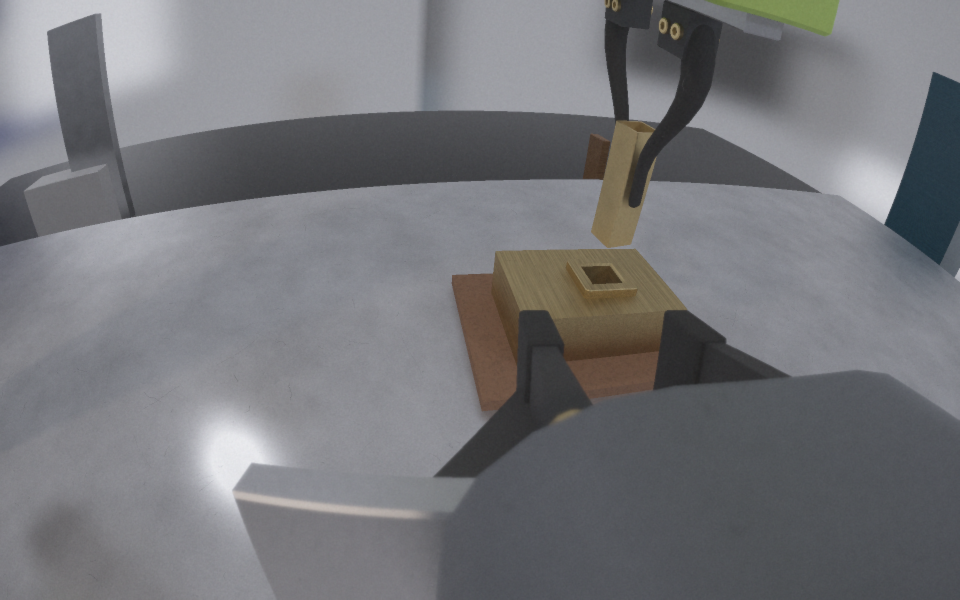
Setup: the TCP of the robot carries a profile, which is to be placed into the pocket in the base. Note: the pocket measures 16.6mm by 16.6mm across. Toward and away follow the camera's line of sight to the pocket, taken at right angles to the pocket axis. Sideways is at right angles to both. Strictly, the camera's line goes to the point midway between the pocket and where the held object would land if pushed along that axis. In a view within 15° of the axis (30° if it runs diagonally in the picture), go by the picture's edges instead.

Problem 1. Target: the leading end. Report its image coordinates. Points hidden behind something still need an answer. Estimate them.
[611, 237]

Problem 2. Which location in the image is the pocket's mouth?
[602, 273]

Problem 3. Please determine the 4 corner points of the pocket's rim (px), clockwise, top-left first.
[581, 264], [610, 263], [623, 281], [593, 282]

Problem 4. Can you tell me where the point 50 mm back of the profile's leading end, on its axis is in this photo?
[636, 139]

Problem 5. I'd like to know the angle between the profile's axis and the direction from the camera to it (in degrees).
60.9°

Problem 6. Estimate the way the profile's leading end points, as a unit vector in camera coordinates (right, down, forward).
[-0.08, 0.76, 0.65]

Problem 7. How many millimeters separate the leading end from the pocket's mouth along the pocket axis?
20 mm

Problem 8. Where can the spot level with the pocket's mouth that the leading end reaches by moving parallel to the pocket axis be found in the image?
[602, 273]

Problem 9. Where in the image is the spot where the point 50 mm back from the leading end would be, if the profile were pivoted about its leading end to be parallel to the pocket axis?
[633, 136]

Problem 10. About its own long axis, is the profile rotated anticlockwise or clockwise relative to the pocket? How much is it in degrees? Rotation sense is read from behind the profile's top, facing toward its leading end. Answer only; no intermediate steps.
anticlockwise, 11.4°

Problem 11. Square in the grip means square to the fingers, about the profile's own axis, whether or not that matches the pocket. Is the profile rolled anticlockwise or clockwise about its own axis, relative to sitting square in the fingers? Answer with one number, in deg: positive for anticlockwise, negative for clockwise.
+12.7

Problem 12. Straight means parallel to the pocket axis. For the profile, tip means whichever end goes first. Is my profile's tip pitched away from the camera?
Yes.

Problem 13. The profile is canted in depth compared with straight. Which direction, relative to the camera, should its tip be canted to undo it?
Toward the camera

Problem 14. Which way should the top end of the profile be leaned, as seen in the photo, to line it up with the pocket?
Left
